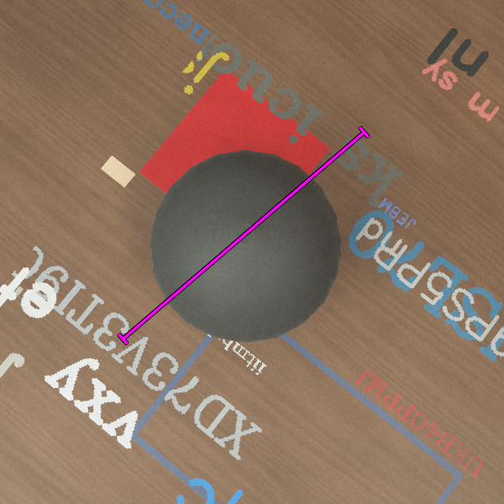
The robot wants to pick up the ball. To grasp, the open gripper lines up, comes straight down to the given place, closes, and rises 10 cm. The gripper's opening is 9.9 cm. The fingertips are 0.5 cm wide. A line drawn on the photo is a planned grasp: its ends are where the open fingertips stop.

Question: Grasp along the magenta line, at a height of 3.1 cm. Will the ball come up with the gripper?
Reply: Yes.
